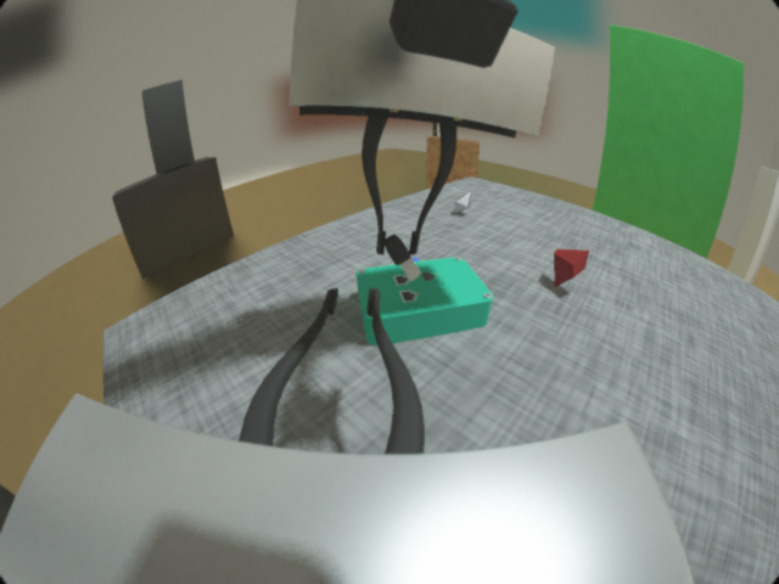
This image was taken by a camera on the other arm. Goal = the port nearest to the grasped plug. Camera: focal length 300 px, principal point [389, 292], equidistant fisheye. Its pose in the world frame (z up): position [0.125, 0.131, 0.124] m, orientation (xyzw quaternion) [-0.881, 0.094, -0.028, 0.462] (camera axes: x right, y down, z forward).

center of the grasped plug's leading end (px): [413, 276]
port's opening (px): [407, 296]
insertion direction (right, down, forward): [0.04, 0.82, 0.57]

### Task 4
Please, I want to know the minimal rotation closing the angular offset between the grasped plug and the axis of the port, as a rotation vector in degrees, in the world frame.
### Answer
[14, 28, 0]

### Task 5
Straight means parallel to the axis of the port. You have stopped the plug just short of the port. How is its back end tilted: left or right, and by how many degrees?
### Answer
Left, 31°

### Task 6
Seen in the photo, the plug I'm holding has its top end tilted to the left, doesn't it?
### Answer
Yes

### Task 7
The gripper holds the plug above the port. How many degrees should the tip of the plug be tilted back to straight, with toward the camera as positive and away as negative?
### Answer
-7°

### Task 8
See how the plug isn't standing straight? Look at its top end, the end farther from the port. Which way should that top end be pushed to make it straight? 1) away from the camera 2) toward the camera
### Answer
2

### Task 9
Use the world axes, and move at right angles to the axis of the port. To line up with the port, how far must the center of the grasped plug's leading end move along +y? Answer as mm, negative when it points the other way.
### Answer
-0.9

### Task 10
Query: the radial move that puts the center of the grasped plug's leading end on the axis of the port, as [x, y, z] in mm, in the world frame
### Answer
[-5.0, -0.9, 0.0]

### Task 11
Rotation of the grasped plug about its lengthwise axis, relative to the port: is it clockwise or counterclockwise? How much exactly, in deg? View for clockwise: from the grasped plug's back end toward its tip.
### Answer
Hard to tell from this view: probably between 25° clockwise and 6° counterclockwise. A closer look or another angle would help.
